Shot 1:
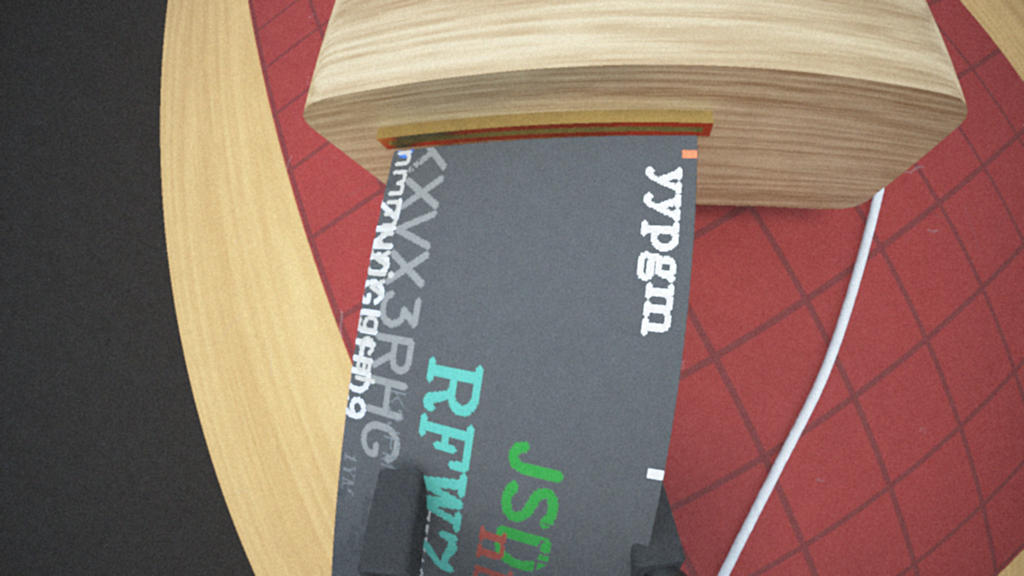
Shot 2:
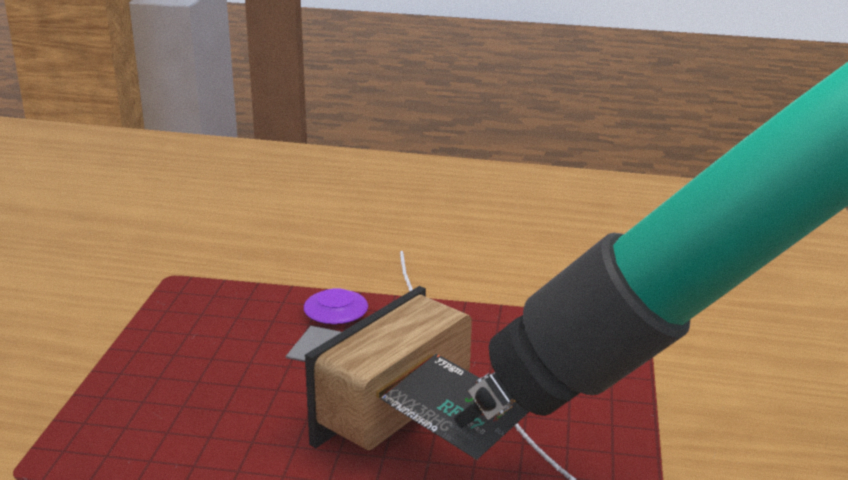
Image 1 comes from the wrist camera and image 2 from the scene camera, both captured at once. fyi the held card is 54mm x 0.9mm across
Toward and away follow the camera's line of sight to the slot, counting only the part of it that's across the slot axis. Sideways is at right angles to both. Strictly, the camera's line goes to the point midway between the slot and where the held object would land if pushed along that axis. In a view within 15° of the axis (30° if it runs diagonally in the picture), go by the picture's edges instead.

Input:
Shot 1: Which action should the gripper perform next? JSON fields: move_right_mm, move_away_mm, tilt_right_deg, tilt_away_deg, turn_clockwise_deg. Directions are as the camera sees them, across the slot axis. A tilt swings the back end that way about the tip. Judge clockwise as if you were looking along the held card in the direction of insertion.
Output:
{"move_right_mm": 1.7, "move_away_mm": 1.9, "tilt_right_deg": 5, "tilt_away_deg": -1, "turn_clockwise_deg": 12}

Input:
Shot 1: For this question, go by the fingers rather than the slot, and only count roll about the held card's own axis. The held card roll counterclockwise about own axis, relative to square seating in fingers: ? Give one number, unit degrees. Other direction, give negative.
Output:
24.9
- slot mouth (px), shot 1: [536, 131]
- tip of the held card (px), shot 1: [525, 140]
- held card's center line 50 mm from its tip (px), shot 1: [476, 459]
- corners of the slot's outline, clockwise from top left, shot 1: [390, 141], [698, 127], [697, 131], [394, 145]
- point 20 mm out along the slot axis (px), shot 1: [531, 247]
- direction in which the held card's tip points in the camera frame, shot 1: [0.15, -0.98, 0.13]
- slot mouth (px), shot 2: [407, 376]
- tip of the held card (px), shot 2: [408, 375]
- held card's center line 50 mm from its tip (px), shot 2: [463, 408]
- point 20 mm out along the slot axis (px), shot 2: [429, 387]
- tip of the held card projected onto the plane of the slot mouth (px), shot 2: [405, 374]
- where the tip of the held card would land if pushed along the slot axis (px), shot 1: [526, 125]
